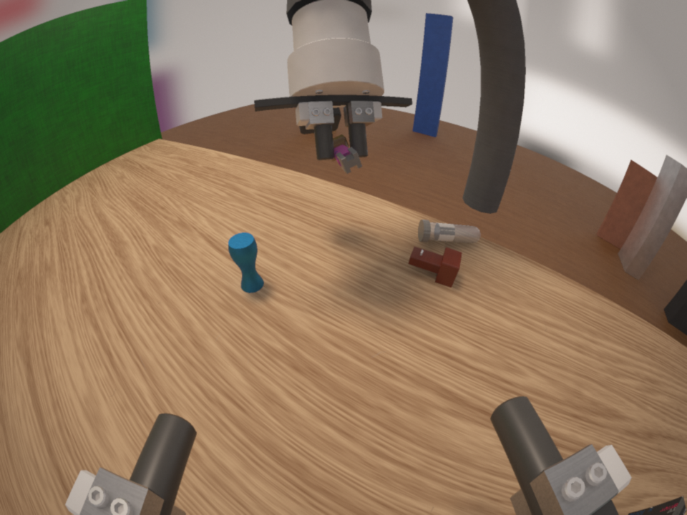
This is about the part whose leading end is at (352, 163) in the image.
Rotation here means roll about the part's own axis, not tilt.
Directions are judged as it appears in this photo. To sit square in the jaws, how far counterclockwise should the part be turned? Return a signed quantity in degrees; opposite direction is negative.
-23
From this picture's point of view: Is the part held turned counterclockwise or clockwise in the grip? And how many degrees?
Counterclockwise, 23°
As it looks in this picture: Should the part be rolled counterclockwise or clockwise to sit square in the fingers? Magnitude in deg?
Clockwise, 23°
